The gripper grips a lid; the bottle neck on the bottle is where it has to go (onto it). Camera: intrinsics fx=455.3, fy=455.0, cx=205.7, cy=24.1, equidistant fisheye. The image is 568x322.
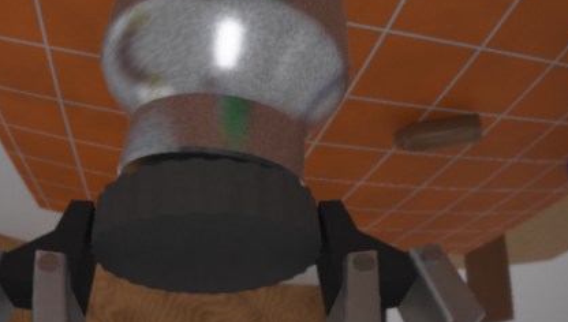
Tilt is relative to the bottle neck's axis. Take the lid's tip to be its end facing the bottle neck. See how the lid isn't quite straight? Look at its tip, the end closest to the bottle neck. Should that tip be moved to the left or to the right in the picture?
Right

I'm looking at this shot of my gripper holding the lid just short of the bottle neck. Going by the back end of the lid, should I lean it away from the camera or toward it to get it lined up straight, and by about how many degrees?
Away from the camera, 8°

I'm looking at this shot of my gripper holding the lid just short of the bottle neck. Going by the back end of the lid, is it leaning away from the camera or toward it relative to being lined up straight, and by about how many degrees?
Toward the camera, 8°

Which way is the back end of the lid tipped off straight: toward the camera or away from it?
The back end is tipped toward the camera.
